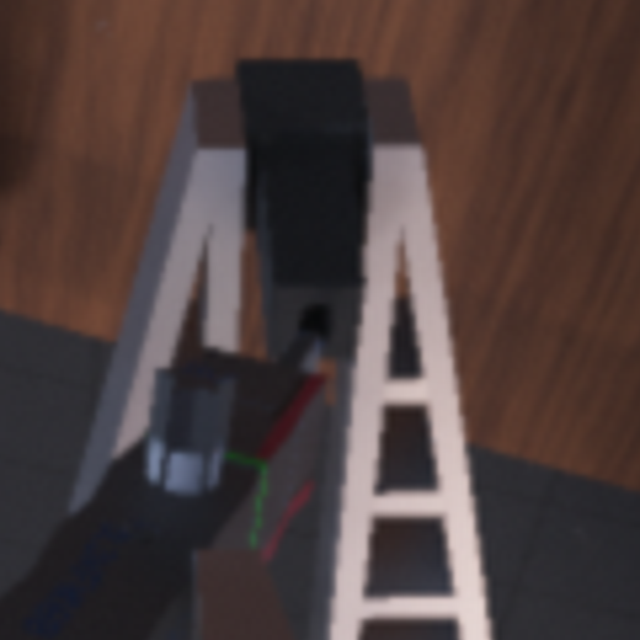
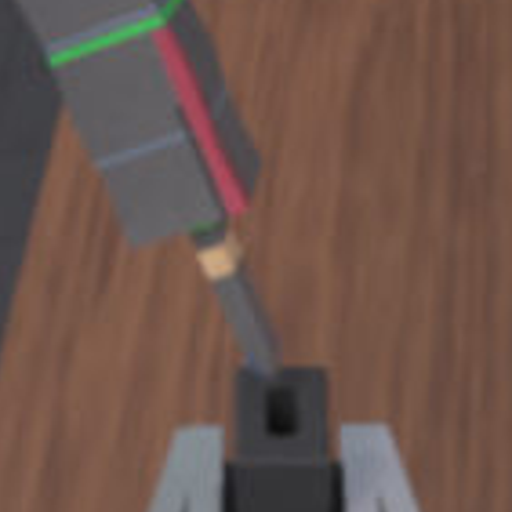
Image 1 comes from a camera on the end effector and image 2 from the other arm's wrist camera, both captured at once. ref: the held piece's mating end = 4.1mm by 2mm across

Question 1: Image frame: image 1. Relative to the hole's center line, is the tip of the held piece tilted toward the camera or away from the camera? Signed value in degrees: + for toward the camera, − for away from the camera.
-30

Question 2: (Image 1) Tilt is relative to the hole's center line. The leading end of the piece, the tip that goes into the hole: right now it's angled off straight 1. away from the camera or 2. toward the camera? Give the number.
1

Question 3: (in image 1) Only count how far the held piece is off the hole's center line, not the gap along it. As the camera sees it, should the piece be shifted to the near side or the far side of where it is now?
the far side

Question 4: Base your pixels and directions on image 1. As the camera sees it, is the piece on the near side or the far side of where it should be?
the near side

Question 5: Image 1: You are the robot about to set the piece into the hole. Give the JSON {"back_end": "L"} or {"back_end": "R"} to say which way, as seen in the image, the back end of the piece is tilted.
{"back_end": "L"}

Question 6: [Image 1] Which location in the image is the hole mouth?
[316, 325]

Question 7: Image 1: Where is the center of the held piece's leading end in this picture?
[312, 347]

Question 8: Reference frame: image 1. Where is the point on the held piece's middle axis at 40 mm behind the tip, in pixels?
[140, 585]

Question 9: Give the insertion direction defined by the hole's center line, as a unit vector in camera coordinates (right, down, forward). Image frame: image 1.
[0.00, -0.74, 0.67]

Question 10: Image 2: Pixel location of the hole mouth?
[281, 411]

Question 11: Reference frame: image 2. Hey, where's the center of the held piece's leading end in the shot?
[272, 370]

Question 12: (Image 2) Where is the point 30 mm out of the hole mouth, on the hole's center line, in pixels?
[276, 128]

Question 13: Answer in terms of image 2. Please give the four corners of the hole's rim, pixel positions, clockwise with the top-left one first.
[264, 387], [298, 387], [299, 436], [264, 437]

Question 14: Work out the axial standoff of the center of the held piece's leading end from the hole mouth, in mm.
3.4 mm

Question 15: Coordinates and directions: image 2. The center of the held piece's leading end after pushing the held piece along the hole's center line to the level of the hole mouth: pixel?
[272, 397]

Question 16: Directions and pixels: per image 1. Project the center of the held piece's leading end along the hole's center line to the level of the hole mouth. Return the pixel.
[308, 313]

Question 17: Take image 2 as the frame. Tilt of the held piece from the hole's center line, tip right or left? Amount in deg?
right, 21 degrees

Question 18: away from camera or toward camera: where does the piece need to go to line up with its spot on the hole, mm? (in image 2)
toward camera, 1.3 mm

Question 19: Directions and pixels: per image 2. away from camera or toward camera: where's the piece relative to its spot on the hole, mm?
away from camera, 1.3 mm
